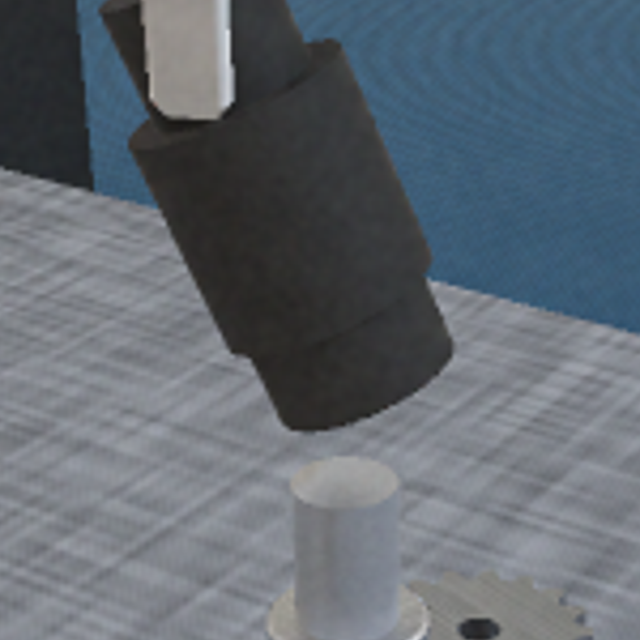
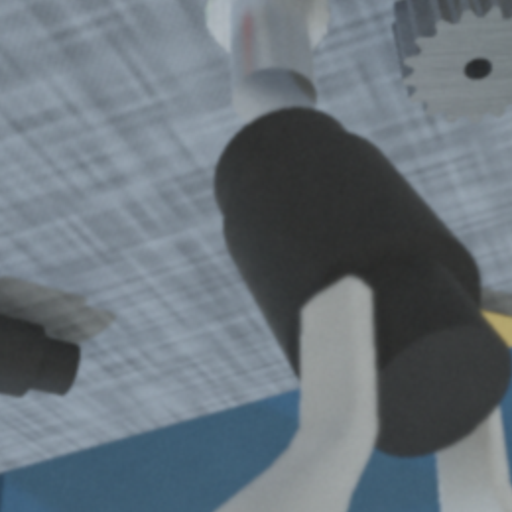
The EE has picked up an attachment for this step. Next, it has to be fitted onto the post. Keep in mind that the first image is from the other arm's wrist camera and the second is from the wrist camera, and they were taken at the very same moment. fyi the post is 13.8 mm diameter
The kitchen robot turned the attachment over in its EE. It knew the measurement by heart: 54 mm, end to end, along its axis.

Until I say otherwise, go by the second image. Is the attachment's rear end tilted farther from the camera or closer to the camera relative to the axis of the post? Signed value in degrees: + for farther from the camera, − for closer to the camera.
-16

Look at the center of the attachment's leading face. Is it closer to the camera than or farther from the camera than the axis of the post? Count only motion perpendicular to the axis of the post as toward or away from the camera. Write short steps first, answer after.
The second image: leading end at [285, 173], post at [275, 99]
The first image: leading end at [367, 382], post at [344, 482]
Let g be the gap along the axis, d the offset away from the second image's camera, and s the offset to the right in the second image
s ≈ 0.8 mm
In the second image it looks 11.8 mm out along the axis: 0.69 g + 0.73 d = 11.8
In the first image it looks 3.2 mm across the axis (right is positive): 0.82 d - 0.57 s = 3.2
Solving: g = 12.4 mm, d = 4.5 mm
So: Farther

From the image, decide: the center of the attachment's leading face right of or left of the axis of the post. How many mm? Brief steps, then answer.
Leading end at [285, 173], post at [275, 99]
Gap along the axis ≈ 12.5 mm
Pushed straight on, it lands at [281, 118]
Its miss has a component of 4.8 px right
Scale that way ≈ 6.11 px/mm
Offset = 4.8 / 6.11 = 0.8 mm
So: 0.8 mm right

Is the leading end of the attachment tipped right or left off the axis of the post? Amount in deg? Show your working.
Leading end at [285, 173]
50 mm back along its center line: [424, 371]
If it were straight, that would be at [309, 462]
The difference has a component of 117.6 px right
At about 7.99 px/mm, that's 117.6 / 7.99 = 14.7 mm
Its rear end leans asin(14.7 / 50) = 17° that way, so its leading end points left
So: 17° left
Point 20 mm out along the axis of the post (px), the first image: [341, 339]
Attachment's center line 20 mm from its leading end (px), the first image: [301, 240]
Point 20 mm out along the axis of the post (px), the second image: [282, 191]
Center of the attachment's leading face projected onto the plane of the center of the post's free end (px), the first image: [369, 470]

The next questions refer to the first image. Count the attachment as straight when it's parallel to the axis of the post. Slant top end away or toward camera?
toward

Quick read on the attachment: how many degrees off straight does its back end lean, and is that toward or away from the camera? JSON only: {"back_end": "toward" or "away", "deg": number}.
{"back_end": "away", "deg": 6}
